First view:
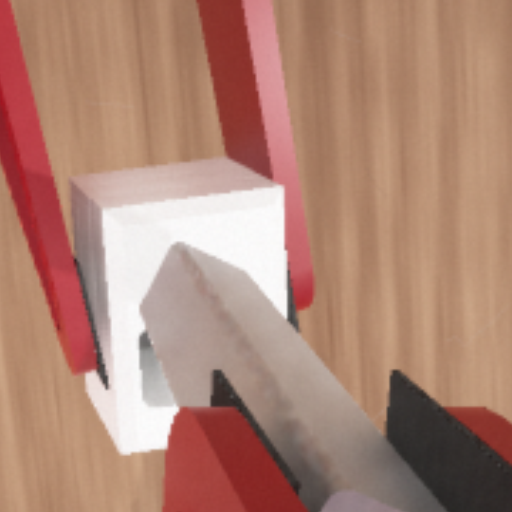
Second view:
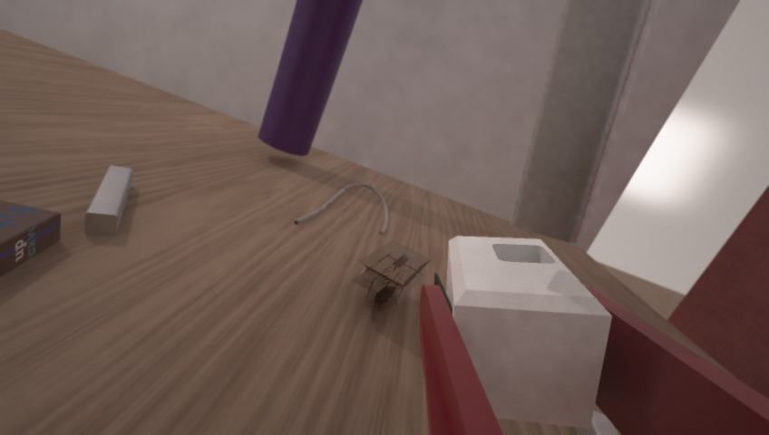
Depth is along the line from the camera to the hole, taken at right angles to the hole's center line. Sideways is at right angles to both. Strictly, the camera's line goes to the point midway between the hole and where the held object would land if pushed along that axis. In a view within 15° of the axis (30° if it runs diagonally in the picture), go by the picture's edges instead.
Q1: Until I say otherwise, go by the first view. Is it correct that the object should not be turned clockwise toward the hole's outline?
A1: Yes

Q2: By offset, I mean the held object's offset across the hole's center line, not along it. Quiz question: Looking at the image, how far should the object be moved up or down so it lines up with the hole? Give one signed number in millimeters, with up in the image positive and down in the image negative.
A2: -15.2 mm

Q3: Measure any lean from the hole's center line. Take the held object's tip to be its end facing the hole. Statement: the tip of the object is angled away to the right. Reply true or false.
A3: true

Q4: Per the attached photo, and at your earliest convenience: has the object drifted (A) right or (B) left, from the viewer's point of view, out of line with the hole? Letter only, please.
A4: B
